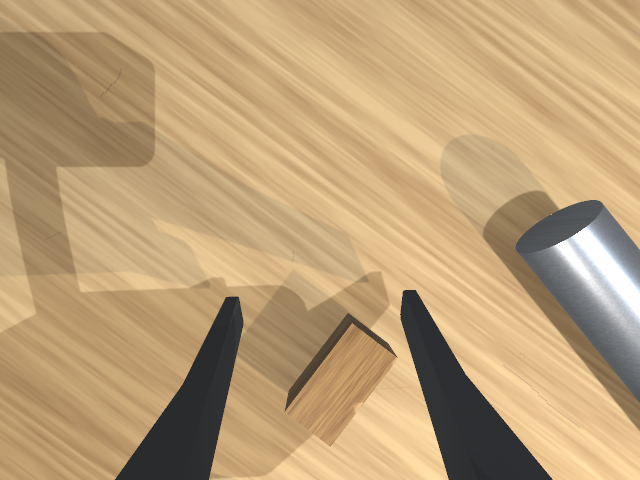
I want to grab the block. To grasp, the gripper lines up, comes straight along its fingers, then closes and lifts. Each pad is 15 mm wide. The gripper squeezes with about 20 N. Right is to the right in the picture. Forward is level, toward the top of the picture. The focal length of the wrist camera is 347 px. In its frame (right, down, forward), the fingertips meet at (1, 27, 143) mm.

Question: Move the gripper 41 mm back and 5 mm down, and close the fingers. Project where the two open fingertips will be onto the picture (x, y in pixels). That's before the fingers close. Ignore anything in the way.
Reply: (245, 402) and (399, 396)

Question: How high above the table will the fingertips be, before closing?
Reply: 11 mm

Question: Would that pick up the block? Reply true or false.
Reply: true

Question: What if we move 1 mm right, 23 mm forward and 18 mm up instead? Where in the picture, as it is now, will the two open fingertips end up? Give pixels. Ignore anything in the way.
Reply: (233, 254) and (417, 247)
